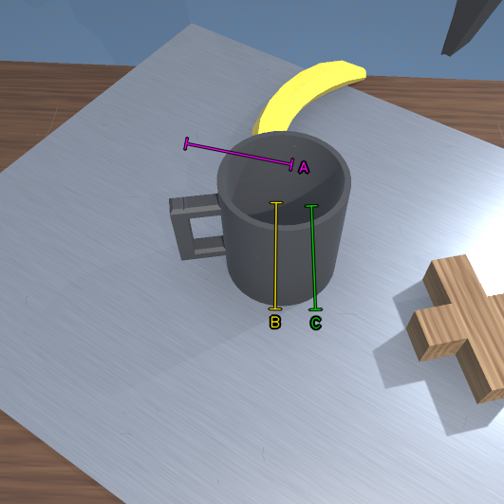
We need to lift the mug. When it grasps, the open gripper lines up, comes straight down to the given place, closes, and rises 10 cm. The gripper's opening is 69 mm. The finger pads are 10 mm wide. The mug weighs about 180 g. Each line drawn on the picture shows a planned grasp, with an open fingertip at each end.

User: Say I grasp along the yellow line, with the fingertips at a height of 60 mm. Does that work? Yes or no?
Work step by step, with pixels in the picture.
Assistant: Open fingertips: (275, 309) and (276, 202)
Way in: clear.
The fingers overlap it by 19 mm from their tips.
Width at the pads: 4 mm
Once gripped, the pads press on it head-on.
Weight: about 180 g
Center of mass: (272, 229), 33 mm horizontally from the middle of where it's gripped
The pads can hold that.
Answer: Yes
